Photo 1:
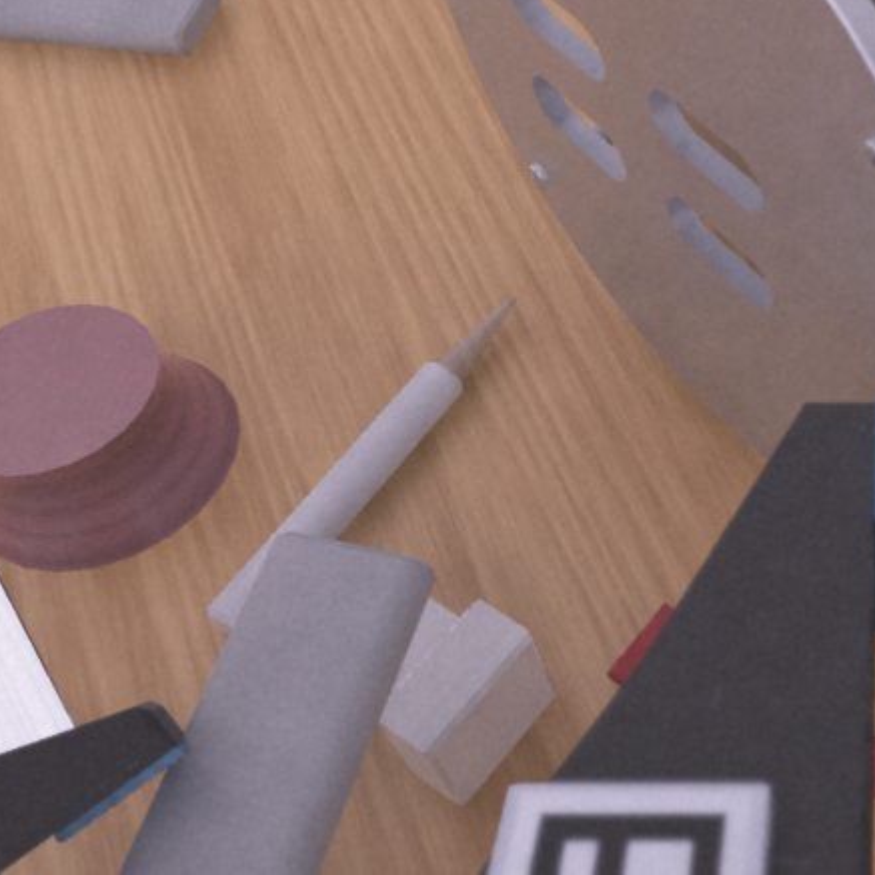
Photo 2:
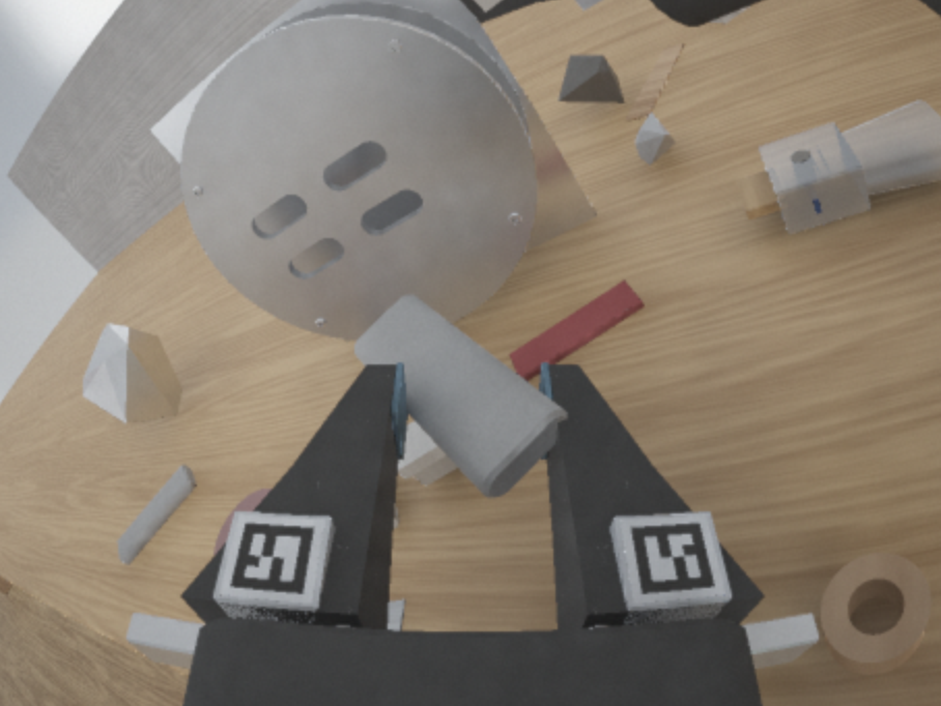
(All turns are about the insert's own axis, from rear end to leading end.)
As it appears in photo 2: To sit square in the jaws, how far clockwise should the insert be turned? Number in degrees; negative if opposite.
33
